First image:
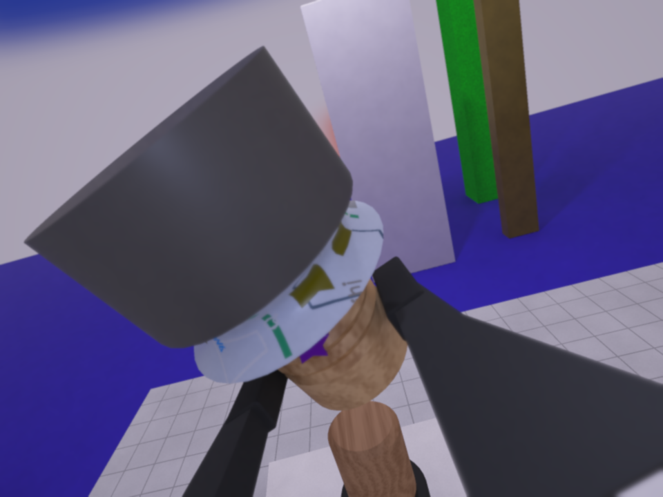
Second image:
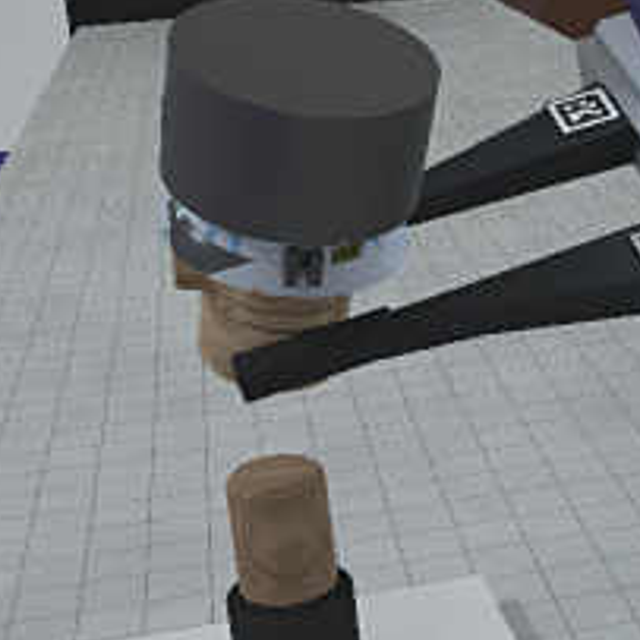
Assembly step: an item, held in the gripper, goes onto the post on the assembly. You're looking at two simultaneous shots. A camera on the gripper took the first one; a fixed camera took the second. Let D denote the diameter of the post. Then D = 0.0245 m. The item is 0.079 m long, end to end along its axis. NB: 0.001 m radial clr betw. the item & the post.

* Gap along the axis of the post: 29.8 mm
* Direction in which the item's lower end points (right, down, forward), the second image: [-0.20, 0.80, 0.56]
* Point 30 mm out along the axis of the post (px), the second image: (259, 355)
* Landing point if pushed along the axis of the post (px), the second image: (284, 461)
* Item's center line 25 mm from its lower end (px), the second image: (280, 262)
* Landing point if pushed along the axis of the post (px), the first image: (377, 427)
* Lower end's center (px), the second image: (270, 348)
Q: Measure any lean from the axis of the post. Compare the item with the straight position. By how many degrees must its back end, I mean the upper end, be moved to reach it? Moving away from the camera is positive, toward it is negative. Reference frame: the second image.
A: +19°
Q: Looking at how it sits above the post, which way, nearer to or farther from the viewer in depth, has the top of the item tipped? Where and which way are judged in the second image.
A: Toward the viewer
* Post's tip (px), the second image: (274, 470)
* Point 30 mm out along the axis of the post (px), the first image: (337, 352)
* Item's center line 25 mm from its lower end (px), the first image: (306, 303)
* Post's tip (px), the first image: (361, 424)
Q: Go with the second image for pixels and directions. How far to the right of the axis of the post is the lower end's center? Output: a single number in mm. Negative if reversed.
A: +2.8
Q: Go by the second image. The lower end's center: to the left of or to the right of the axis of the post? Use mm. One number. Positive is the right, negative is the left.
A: +2.8
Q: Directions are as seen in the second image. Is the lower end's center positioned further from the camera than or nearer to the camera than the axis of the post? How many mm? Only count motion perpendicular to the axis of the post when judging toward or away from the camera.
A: 5.1 mm further
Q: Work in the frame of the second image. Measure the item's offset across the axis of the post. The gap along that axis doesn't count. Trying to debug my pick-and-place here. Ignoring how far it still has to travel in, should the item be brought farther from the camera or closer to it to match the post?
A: Closer
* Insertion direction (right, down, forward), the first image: [0.27, 0.90, 0.36]
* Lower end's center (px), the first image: (354, 354)
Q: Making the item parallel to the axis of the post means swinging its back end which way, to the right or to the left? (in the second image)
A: Left
